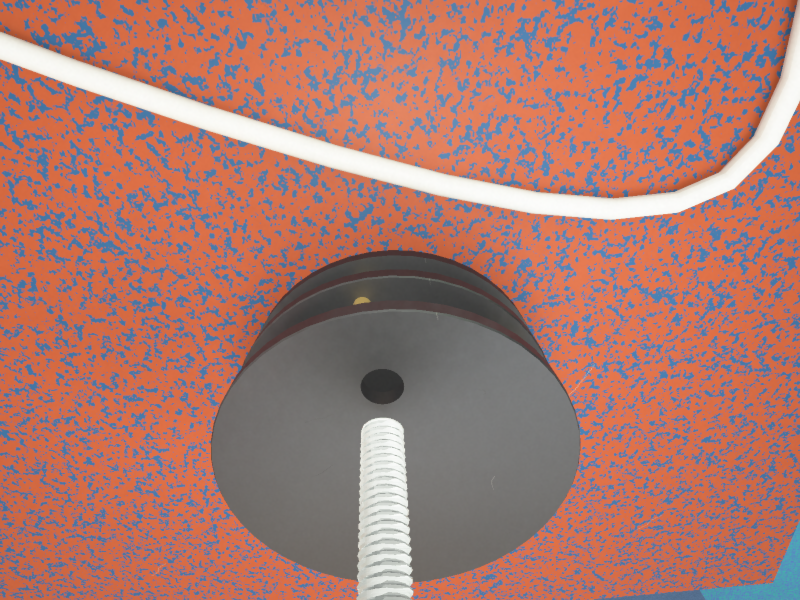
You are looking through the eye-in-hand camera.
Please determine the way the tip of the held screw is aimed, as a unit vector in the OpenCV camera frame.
[-0.05, -0.61, 0.79]
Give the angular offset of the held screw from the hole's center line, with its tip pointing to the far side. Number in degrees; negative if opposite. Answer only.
-12
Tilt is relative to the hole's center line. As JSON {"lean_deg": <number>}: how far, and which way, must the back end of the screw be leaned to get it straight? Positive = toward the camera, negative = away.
{"lean_deg": 12}
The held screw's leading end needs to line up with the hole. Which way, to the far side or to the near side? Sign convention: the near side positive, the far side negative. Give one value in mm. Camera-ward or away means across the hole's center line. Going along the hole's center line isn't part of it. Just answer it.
+5.0
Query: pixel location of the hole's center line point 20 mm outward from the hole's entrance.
(380, 446)
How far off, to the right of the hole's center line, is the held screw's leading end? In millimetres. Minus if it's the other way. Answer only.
+0.2
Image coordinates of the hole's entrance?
(382, 386)
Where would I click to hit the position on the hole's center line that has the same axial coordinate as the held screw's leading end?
(381, 412)
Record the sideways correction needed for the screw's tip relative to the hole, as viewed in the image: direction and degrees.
Right, 2°
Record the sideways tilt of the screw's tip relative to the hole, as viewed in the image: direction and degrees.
Left, 2°
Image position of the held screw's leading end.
(382, 429)
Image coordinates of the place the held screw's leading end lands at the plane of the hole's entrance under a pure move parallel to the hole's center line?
(382, 403)
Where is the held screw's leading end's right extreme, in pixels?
(402, 429)
